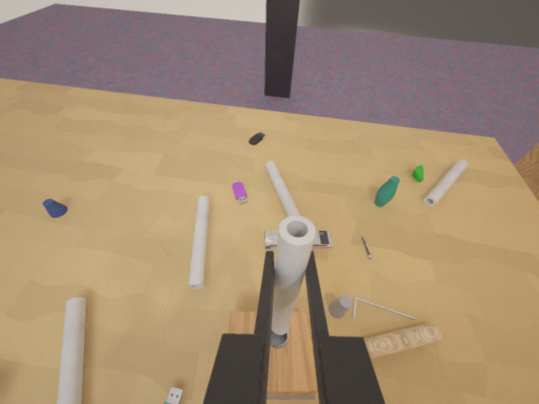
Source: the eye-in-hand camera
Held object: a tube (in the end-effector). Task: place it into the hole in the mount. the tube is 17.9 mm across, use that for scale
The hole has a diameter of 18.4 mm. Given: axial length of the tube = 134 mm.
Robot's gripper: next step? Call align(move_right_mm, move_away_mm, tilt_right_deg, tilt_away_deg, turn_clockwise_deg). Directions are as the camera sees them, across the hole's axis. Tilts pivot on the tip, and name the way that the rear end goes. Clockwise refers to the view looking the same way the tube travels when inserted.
align(-0.1, 0.2, 0, 0, 0)
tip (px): [280, 323]
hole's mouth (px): [278, 334]
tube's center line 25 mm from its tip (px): [281, 313]
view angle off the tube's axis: 17.8°
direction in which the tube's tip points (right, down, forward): [-0.03, 0.71, 0.71]
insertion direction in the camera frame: [-0.03, 0.71, 0.71]
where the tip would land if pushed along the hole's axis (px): [278, 334]
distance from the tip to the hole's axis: 0.2 mm
